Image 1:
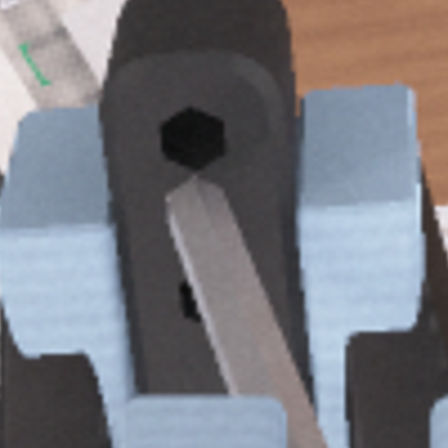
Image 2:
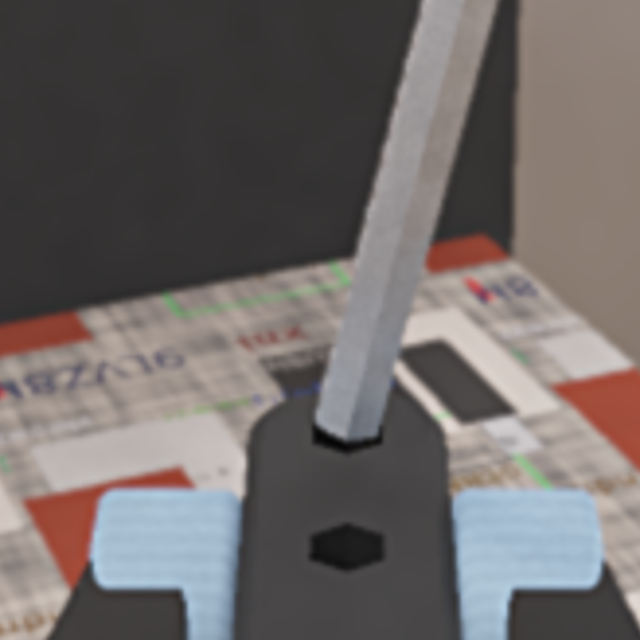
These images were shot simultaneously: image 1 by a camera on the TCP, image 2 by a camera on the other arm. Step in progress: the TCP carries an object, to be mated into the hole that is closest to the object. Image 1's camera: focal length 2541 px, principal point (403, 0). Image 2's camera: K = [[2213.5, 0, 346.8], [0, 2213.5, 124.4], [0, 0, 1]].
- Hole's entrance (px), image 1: (193, 139)
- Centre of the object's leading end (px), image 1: (194, 204)
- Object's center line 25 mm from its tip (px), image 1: (259, 372)
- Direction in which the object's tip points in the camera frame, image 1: [-0.24, -0.36, 0.90]
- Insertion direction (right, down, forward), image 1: [-0.01, -0.40, 0.92]
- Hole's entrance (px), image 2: (347, 433)
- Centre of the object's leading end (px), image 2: (345, 424)
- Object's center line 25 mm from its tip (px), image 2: (438, 82)
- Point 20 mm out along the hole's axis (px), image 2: (347, 166)
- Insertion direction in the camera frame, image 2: [0.00, 0.92, 0.39]
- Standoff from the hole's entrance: 3.0 mm
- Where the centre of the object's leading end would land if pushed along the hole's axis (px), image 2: (345, 463)
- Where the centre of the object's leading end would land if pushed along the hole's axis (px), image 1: (196, 185)
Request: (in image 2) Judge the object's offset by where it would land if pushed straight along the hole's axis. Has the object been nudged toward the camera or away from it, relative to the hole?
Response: Toward it
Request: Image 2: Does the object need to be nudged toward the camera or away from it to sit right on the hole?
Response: Away from it
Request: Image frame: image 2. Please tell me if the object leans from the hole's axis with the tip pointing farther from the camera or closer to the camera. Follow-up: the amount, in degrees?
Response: Closer, 1°
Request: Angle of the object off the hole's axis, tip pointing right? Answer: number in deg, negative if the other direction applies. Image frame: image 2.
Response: -13
